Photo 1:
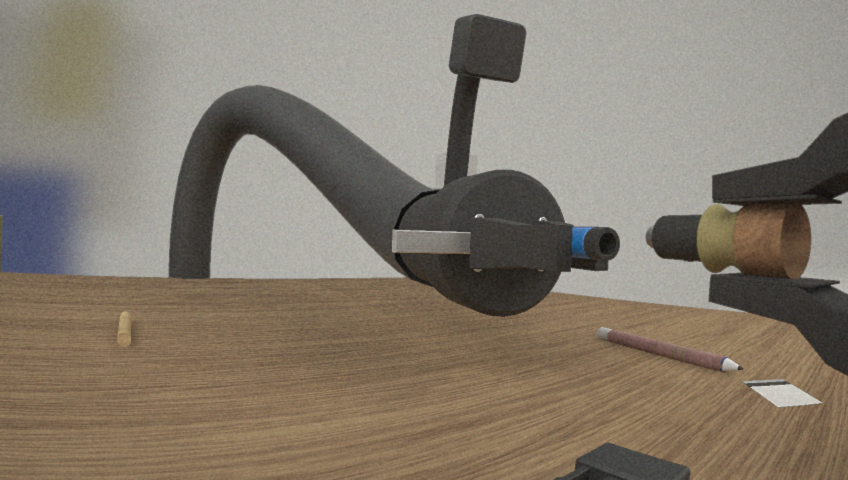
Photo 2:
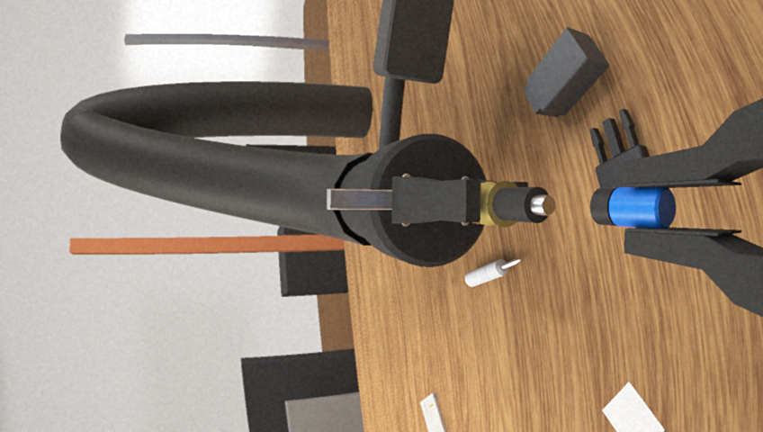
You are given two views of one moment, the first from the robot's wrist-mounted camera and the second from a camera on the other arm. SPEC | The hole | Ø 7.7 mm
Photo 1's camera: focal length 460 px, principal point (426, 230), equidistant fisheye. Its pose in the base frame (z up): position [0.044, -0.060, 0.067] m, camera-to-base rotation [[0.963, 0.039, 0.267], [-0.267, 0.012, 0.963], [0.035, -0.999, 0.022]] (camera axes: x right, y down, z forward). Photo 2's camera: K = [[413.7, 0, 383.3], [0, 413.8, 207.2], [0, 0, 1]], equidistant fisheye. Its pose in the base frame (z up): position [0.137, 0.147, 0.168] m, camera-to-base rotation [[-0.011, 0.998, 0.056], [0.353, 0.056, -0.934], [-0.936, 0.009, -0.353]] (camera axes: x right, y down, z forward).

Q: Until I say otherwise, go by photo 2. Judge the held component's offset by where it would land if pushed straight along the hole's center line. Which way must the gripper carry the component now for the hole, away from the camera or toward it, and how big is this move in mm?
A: Away from the camera, 2.9 mm.
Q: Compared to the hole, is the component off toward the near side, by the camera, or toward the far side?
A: Toward the near side, 2.9 mm.
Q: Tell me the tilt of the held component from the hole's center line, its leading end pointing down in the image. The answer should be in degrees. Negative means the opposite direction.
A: 0
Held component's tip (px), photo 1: (652, 236)
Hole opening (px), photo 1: (608, 244)
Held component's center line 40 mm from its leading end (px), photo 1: (764, 240)
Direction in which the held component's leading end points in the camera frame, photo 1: [-0.30, -0.01, 0.95]
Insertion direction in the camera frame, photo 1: [-0.30, -0.01, 0.95]
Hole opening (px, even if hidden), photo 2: (601, 206)
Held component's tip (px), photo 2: (549, 205)
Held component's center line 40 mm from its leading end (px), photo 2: (484, 203)
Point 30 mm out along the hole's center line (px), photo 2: (538, 204)
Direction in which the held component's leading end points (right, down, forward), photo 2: [0.33, 0.02, -0.94]
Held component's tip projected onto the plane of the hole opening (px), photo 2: (595, 206)
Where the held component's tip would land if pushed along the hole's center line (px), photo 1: (608, 235)
